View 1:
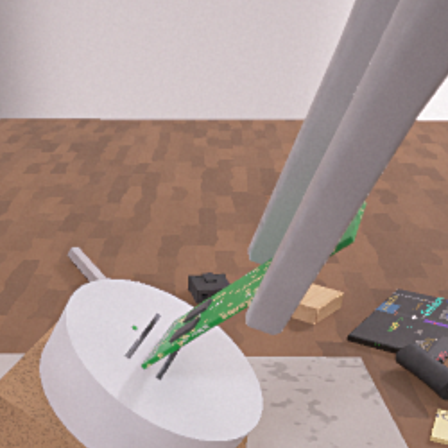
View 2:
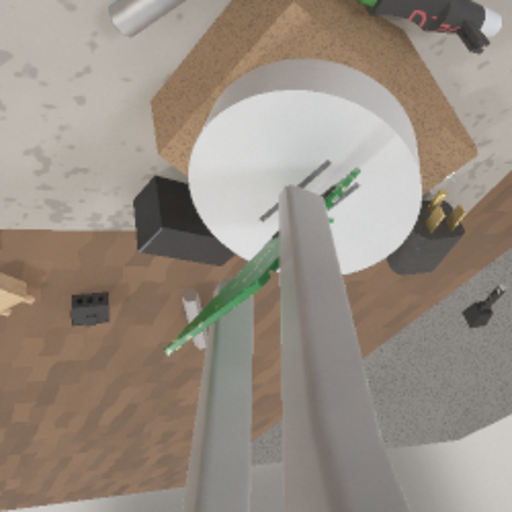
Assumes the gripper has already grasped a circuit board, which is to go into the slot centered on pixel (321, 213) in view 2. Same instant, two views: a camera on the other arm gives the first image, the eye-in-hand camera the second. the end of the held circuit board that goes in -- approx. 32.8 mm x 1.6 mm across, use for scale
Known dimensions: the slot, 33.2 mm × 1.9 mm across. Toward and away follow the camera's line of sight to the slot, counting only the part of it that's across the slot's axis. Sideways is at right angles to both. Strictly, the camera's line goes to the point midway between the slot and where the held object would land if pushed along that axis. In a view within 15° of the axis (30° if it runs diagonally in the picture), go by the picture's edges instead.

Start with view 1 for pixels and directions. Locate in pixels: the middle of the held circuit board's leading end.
(159, 344)
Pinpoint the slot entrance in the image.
(144, 334)
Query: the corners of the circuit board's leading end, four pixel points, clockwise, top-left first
(173, 321), (176, 325), (143, 370), (140, 365)
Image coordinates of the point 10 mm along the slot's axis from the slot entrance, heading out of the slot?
(159, 311)
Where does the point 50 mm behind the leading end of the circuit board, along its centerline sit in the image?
(301, 255)
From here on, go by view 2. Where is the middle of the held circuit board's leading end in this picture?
(320, 199)
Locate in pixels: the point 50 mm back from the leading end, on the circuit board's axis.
(245, 281)
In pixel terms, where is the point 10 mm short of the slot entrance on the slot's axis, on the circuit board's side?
(318, 235)
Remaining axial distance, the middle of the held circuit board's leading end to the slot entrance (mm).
4 mm
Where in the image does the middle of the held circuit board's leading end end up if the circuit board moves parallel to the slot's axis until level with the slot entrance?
(321, 191)
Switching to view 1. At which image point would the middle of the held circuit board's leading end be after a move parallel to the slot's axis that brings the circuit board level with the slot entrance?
(152, 354)
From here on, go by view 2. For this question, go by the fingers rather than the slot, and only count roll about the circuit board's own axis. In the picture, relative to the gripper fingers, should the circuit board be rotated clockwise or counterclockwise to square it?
It should be rotated counterclockwise.
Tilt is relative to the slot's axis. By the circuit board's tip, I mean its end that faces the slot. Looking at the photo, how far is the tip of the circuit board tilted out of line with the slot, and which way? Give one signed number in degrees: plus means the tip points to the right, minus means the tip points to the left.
16.6°
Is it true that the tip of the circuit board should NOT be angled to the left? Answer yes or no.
no
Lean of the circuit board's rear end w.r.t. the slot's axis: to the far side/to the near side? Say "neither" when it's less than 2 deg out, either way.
Near side
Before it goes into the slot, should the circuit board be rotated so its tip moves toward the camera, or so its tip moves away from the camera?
It should be rotated so its tip moves toward the camera.
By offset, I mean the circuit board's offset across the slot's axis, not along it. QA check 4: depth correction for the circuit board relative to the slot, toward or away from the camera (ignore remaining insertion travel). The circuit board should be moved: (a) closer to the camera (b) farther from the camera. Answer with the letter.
b
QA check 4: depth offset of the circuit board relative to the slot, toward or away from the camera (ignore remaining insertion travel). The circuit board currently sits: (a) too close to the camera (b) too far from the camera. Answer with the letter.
a
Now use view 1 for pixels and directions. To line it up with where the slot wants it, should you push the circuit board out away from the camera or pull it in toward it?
Push out
